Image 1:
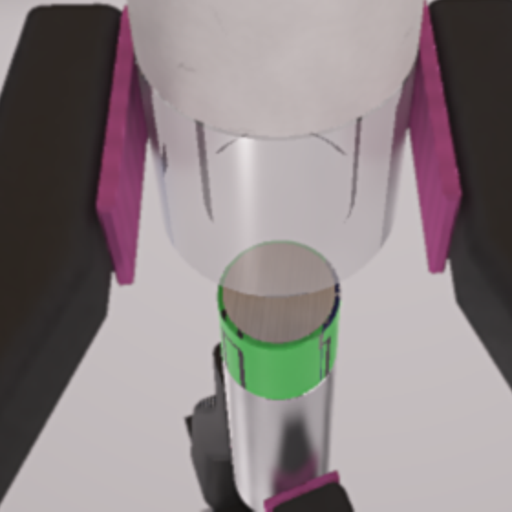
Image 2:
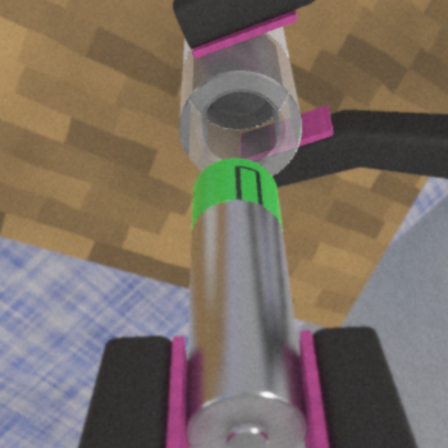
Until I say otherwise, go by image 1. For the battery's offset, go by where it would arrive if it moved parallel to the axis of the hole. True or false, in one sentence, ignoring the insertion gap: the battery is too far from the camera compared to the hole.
True, it is too far from the camera.

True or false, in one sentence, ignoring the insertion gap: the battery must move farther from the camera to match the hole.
False, it must not move farther from the camera.

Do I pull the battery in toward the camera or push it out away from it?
Pull it in toward the camera, 1.8 mm.
